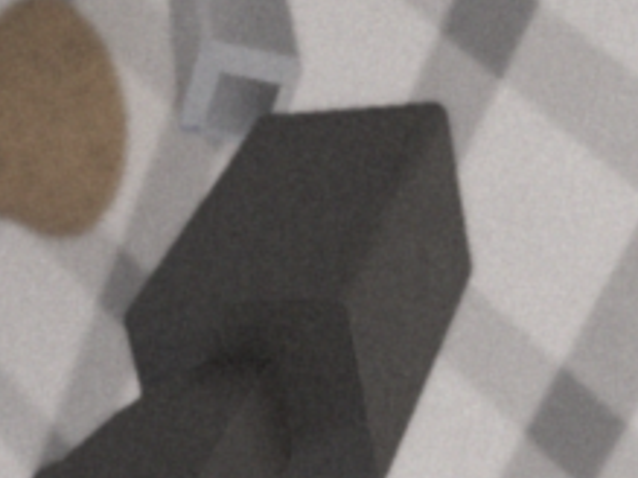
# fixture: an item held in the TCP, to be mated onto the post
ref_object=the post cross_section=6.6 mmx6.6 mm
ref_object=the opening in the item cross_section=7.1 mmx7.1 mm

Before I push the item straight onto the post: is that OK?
No. Swing the item's rear end 19° to the right and 7° further from the camera, pivoting on its leading end. Twist it 27° clockwise, as seen from its rear end. Move the item 6.3 mm to the left and 3.2 mm nearer to the camera. Then guide it straight on.
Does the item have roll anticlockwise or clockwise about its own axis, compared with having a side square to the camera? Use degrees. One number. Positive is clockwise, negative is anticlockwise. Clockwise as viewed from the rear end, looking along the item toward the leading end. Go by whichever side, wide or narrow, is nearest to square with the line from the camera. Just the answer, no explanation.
-35
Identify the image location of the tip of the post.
[241, 105]
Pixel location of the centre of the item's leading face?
[365, 195]
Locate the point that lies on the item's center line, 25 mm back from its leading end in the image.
[248, 410]
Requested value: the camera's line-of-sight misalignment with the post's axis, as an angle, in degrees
27°
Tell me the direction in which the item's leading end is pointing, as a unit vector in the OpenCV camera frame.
[0.35, -0.46, 0.81]
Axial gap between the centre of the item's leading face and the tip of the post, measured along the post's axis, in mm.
8.1 mm
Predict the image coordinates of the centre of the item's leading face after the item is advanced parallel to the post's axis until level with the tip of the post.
[350, 131]
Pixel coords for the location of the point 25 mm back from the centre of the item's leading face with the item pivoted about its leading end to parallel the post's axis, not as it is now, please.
[423, 445]
